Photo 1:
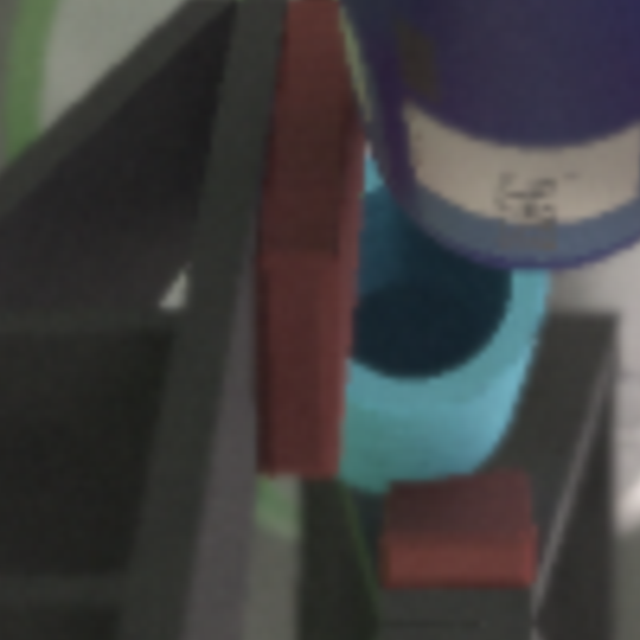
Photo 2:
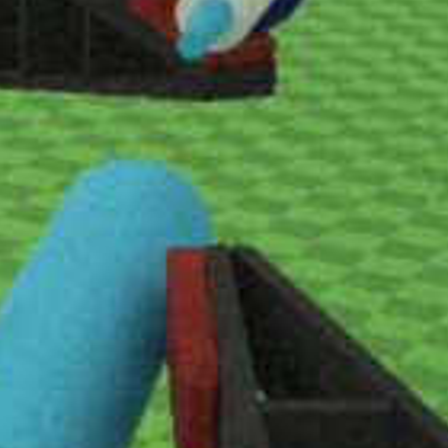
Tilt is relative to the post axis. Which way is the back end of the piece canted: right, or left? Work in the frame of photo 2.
It's canted right.

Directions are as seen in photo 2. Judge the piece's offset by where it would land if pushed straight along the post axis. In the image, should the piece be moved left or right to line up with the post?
Left

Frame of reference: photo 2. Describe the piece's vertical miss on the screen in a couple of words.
Too far down

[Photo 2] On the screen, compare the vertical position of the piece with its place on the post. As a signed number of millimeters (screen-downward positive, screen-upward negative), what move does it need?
-5.5 mm

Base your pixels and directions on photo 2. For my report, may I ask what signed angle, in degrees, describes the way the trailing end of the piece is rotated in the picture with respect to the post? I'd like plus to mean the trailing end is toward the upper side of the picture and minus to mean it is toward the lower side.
-2°
